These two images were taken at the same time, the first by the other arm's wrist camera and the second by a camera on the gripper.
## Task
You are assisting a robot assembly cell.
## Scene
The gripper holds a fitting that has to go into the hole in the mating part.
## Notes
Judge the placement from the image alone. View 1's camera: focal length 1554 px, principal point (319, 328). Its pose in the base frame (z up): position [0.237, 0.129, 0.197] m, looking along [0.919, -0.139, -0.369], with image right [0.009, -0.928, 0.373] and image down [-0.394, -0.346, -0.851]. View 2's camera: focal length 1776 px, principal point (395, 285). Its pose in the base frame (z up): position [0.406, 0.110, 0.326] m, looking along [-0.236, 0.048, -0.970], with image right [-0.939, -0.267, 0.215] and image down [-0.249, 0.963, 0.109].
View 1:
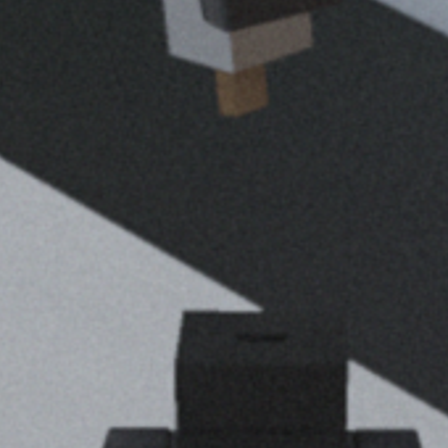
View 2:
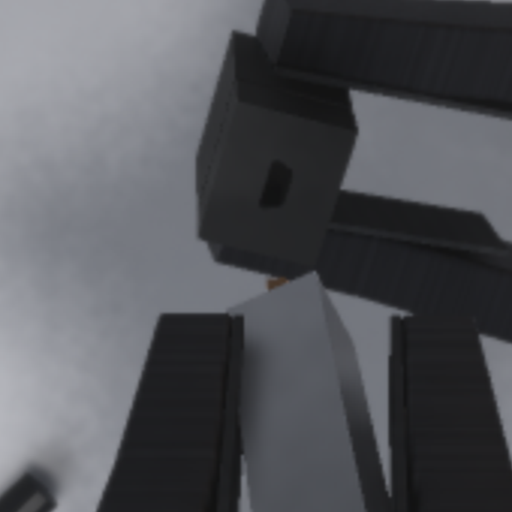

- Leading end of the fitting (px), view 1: (246, 108)
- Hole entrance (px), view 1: (262, 336)
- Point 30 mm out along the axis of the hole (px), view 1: (262, 29)
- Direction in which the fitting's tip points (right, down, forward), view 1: [0.07, 0.88, 0.46]
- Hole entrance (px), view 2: (277, 186)
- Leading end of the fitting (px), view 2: (284, 294)
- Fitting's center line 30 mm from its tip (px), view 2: (320, 494)
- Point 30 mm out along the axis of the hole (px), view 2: (292, 316)
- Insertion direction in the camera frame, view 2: [-0.10, -0.45, 0.89]
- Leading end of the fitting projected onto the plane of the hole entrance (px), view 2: (274, 197)
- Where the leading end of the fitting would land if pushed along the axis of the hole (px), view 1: (248, 336)
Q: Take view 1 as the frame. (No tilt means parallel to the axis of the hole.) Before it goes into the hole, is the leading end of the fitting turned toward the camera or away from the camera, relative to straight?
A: away
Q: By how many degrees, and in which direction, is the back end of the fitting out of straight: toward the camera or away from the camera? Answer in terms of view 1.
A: 4°, toward the camera
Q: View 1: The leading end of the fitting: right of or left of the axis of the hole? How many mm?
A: Left, 1.4 mm
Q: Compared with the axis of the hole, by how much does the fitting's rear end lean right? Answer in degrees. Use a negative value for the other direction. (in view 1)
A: -5
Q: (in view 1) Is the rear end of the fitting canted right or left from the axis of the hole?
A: Left
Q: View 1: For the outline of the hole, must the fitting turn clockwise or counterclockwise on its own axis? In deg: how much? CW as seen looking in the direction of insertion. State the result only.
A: Clockwise, 41°
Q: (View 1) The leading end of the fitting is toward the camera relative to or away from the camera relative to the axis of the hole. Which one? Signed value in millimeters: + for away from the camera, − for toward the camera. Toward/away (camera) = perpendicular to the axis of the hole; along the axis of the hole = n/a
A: 0.0
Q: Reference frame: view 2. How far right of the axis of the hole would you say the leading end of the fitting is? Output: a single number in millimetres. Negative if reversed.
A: -0.5
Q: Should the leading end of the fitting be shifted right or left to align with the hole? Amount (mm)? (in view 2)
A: Right, 0.5 mm
